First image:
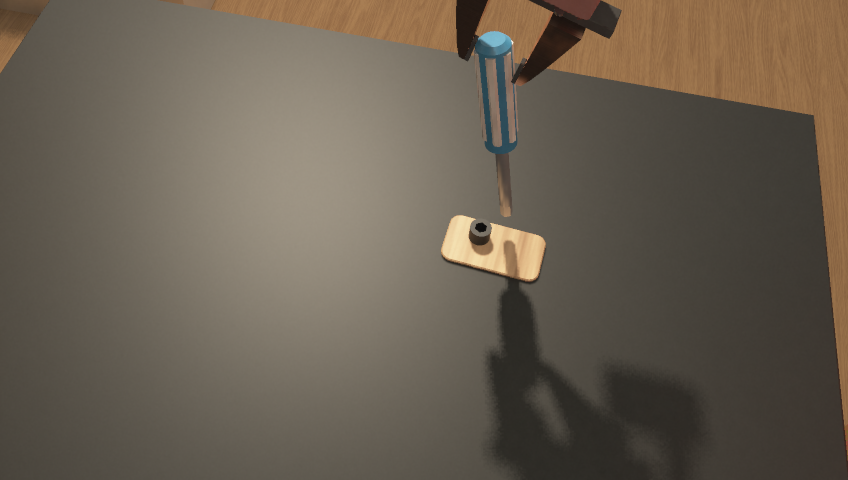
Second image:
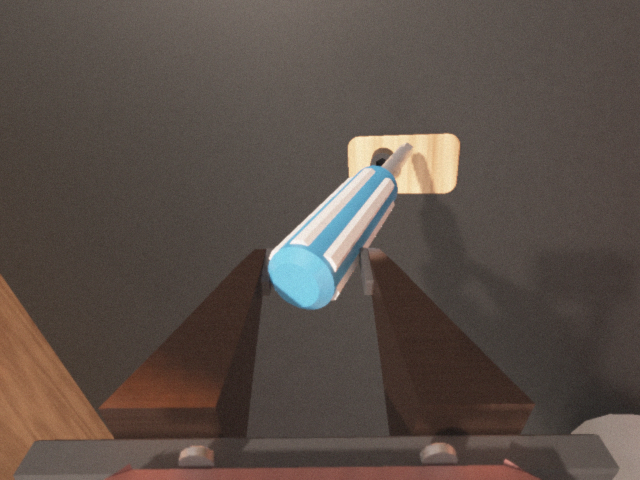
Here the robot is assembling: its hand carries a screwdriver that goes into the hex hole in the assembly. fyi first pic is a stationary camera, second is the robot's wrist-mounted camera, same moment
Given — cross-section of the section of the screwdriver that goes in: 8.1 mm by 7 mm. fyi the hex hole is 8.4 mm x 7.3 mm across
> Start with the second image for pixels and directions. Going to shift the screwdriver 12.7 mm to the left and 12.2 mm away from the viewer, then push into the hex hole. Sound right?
Not yet. Tilt the screwdriver's back end 12 degrees to the right and 2 degrees away from the viewer, pivoting on its tip. Turn it 5 degrees anticlockwise, as seen from its back end. Then make that move, and guide it straight in.
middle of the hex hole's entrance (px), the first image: (480, 227)
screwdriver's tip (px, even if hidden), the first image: (506, 213)
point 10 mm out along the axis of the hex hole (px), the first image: (482, 218)
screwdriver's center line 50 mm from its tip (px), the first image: (502, 158)
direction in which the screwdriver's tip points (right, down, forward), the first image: [0.13, 0.63, 0.77]
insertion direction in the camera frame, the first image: [-0.05, 0.55, 0.83]
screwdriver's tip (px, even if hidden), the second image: (406, 149)
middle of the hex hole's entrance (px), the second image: (382, 164)
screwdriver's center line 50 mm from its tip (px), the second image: (383, 178)
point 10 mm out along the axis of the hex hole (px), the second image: (381, 170)
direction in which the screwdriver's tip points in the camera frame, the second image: [0.39, -0.44, 0.81]
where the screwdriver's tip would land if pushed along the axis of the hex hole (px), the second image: (406, 145)
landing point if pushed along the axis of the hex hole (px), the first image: (505, 219)
